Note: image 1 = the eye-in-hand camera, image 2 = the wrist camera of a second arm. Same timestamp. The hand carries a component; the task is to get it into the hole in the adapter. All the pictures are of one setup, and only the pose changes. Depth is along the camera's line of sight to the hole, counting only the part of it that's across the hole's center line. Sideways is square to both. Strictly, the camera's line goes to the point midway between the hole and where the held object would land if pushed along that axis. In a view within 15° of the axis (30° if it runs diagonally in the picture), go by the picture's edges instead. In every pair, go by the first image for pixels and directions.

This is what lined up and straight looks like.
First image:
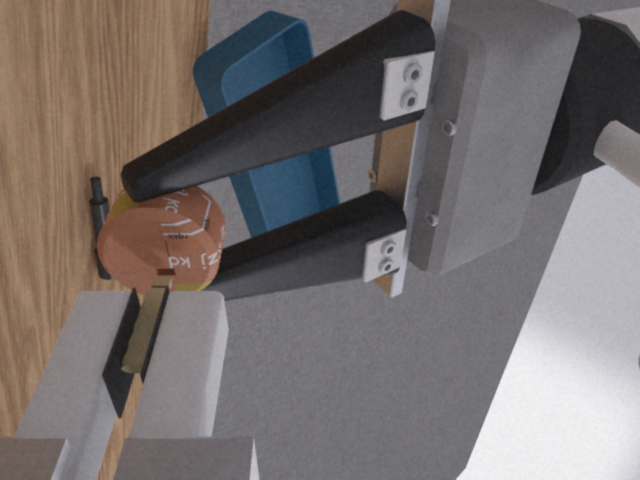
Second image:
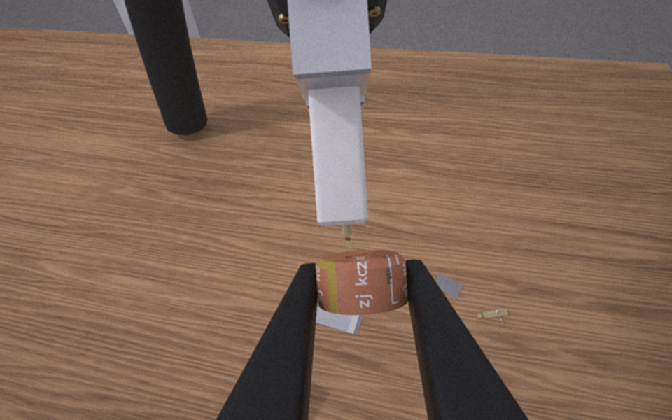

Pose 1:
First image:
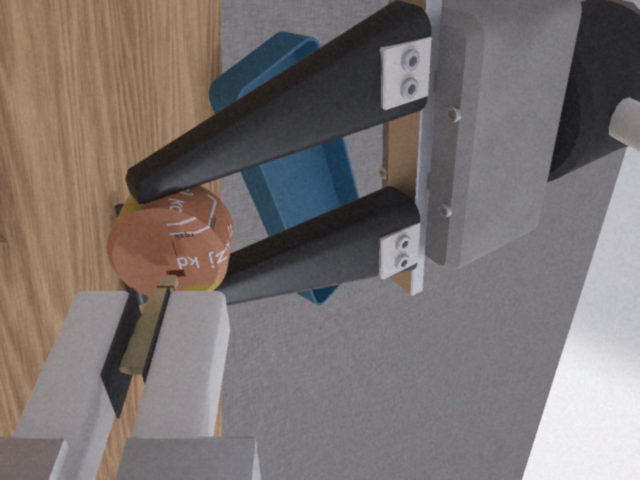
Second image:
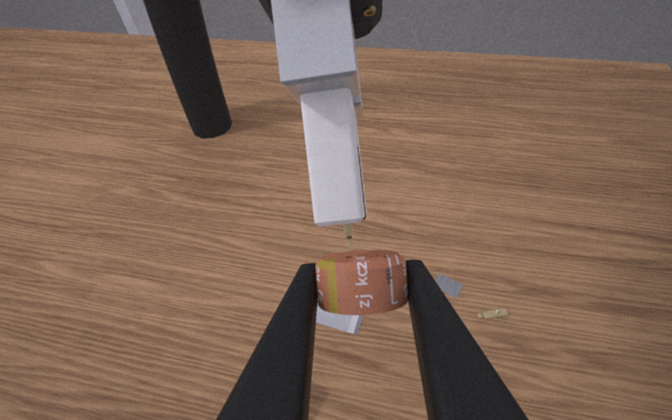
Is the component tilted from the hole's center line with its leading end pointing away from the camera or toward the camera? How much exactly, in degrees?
toward, 6 deg
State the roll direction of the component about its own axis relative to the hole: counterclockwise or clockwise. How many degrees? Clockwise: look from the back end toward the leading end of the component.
clockwise, 1 deg
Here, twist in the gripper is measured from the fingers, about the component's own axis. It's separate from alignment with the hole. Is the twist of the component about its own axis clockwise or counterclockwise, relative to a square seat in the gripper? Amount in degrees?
counterclockwise, 5 deg
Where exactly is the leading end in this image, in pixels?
[170, 276]
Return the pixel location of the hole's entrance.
[175, 273]
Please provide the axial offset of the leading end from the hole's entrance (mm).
2.3 mm

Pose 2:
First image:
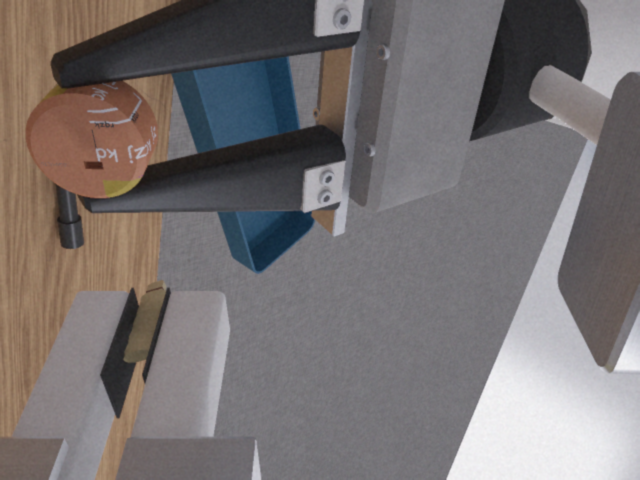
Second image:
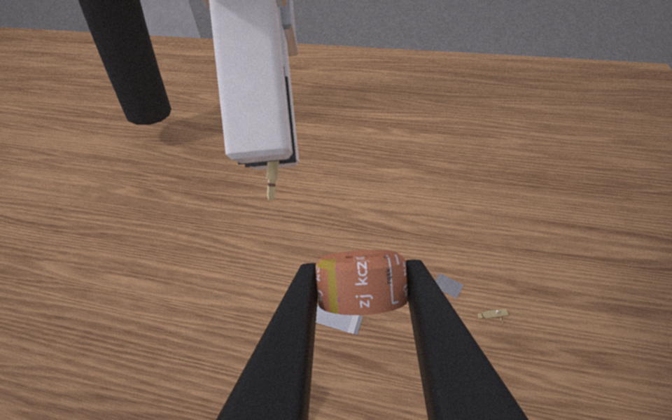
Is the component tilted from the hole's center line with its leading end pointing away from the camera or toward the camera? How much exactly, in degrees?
away, 11 deg
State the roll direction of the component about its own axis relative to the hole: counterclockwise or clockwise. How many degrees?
counterclockwise, 17 deg
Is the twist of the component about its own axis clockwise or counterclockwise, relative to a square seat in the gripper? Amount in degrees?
counterclockwise, 15 deg
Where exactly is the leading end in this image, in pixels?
[157, 283]
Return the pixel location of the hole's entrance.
[93, 165]
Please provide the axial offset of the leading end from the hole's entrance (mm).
21.4 mm
